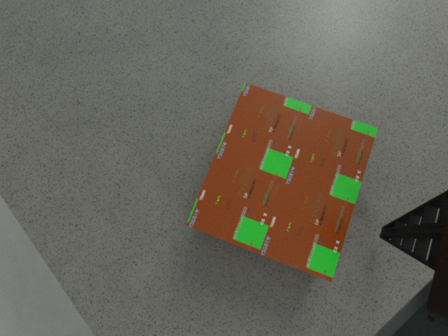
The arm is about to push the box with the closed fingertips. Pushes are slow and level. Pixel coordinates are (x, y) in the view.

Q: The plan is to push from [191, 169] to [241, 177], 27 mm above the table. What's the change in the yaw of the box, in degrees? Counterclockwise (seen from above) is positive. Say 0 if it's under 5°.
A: 0
